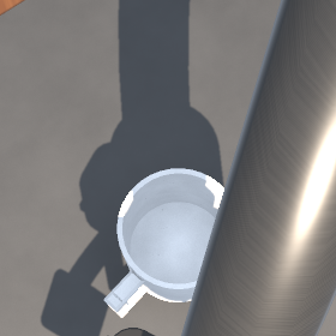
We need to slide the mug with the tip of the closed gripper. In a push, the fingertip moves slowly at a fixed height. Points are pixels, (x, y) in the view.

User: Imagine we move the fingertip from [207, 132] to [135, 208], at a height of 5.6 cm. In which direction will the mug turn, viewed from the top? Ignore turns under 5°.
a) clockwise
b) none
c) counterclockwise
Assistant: c
